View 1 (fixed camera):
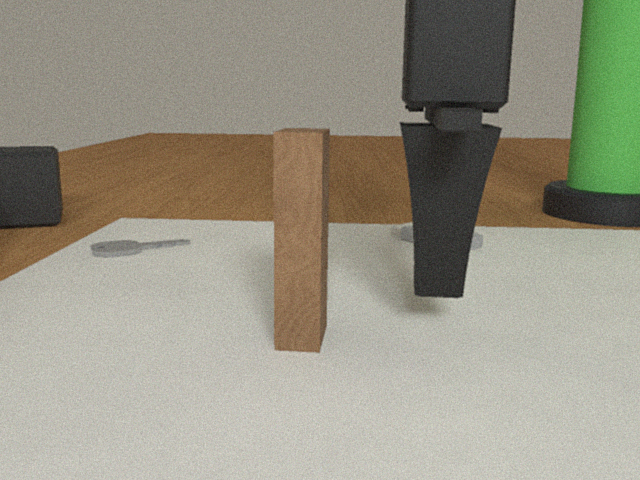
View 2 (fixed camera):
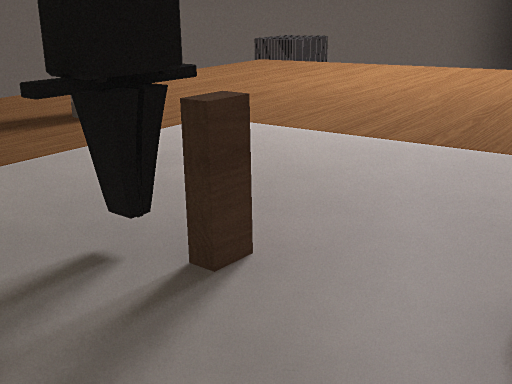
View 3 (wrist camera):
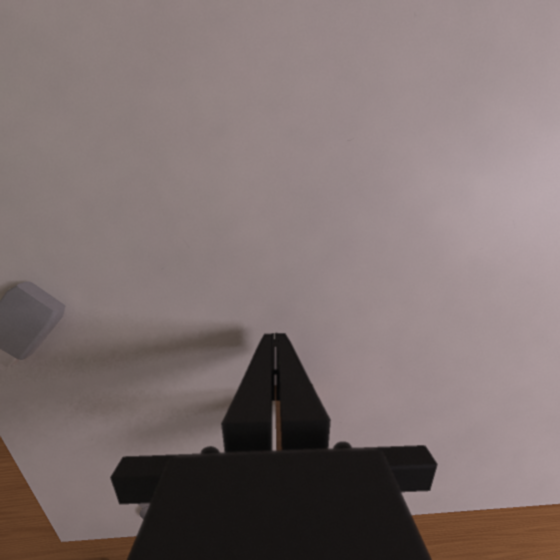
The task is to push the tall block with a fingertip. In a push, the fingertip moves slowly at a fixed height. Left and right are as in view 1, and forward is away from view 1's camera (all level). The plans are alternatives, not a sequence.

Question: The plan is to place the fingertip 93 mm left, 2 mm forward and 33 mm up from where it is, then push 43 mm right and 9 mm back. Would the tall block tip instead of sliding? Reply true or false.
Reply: true

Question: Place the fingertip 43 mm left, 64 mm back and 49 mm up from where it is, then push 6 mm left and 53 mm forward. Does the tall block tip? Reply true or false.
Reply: true

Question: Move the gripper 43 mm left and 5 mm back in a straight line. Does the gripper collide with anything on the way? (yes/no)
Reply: yes
